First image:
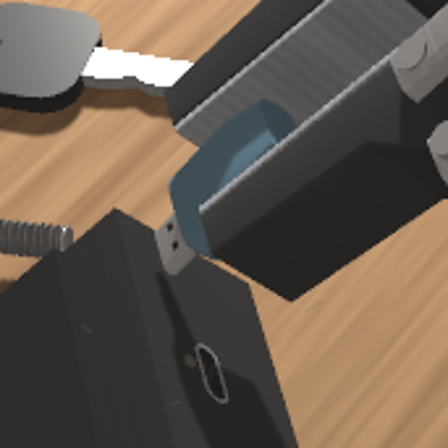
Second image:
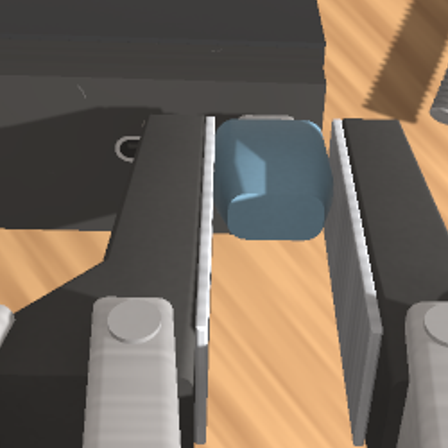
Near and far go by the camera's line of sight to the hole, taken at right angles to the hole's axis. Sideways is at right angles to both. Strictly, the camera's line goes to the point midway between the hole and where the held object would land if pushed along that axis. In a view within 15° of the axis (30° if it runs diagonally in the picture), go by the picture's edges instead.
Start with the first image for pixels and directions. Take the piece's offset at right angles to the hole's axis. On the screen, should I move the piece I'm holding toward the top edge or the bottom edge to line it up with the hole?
bottom
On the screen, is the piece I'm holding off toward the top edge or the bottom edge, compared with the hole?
top
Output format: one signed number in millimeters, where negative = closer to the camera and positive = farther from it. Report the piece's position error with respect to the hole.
7.5
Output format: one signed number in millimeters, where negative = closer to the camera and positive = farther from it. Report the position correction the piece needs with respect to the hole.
-7.5
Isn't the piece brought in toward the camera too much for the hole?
No
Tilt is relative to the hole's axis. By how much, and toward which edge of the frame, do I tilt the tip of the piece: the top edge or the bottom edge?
5° toward the top edge
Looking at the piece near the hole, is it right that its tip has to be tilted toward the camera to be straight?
Yes
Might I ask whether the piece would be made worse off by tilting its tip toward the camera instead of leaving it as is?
No
